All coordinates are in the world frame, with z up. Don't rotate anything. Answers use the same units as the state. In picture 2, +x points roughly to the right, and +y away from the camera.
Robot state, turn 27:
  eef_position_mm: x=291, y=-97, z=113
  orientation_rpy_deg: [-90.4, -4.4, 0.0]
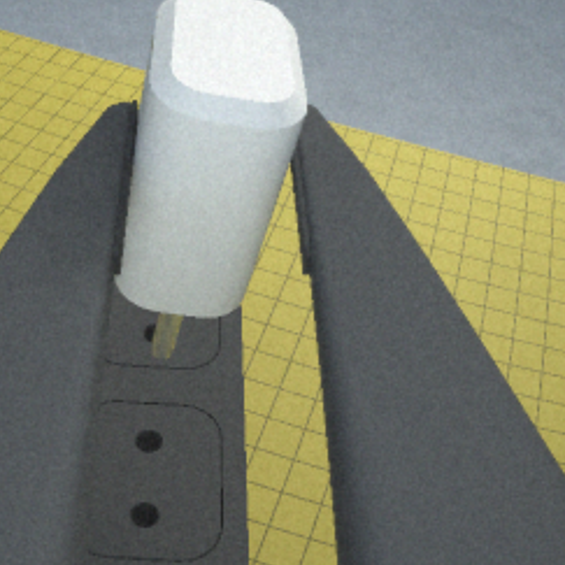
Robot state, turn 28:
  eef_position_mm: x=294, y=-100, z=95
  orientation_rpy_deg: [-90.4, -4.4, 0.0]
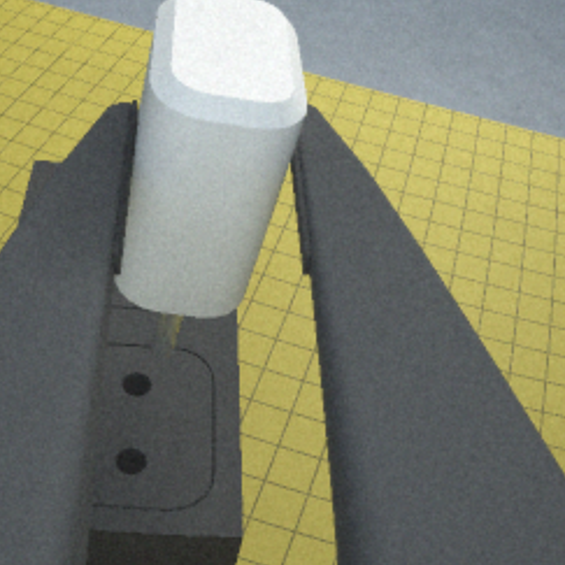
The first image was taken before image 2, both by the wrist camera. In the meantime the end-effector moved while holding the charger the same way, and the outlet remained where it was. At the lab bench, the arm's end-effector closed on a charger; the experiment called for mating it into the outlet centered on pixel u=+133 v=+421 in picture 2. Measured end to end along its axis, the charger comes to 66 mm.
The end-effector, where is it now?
x=294, y=-100, z=95
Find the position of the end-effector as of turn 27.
x=291, y=-97, z=113
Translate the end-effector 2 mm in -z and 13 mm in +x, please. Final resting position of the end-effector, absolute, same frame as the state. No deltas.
x=307, y=-100, z=93
